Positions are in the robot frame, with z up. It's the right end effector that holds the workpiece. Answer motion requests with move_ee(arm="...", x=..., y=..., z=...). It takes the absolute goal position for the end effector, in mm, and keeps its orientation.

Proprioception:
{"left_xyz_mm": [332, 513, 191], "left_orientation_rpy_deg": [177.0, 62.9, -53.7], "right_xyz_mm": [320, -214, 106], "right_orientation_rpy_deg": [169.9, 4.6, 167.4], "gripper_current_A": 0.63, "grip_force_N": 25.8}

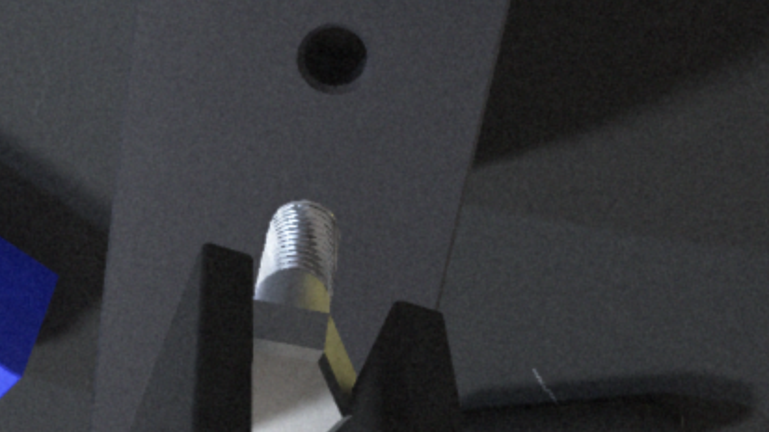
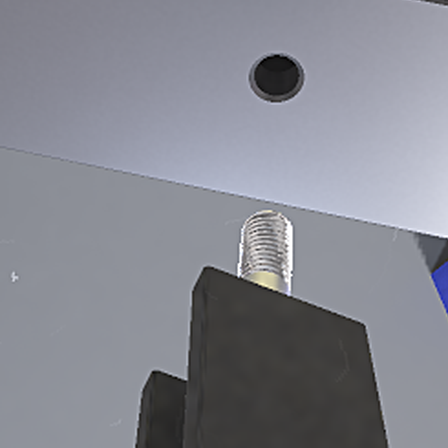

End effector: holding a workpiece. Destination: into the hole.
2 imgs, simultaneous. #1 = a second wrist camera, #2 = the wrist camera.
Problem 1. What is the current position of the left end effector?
[332, 513, 191]

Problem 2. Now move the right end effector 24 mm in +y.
move_ee(arm="right", x=320, y=-190, z=106)
